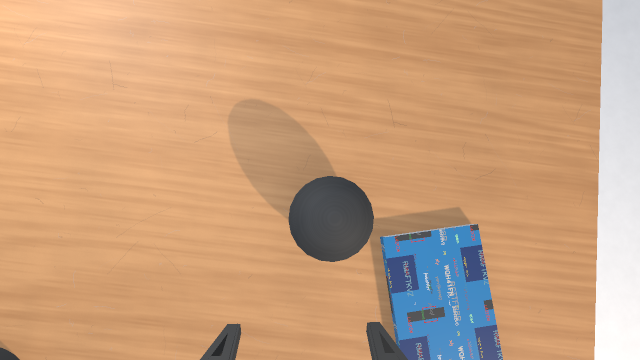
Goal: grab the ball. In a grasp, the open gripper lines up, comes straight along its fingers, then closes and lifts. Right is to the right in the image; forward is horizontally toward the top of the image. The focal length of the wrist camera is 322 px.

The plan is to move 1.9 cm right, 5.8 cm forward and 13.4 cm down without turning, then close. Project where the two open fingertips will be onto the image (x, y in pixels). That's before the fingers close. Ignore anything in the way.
[301, 191] and [357, 191]

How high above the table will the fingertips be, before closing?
3.8 cm

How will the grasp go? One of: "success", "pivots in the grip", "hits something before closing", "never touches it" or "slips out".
hits something before closing

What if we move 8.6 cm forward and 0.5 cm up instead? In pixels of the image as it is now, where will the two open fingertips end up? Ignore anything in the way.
[244, 85] and [365, 88]
